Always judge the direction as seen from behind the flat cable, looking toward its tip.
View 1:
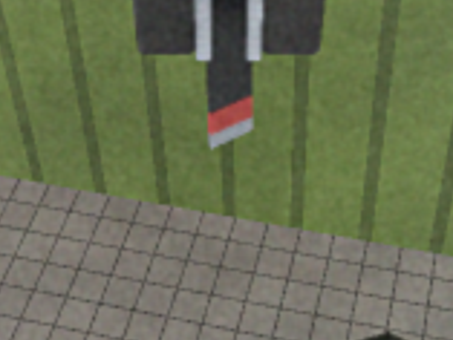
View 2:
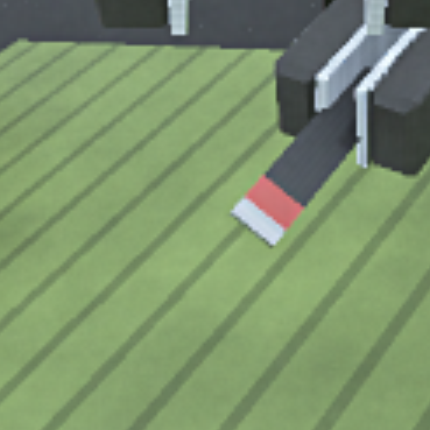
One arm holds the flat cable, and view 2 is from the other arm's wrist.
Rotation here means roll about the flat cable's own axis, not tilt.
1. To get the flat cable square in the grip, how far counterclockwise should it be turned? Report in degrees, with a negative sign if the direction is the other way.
-29
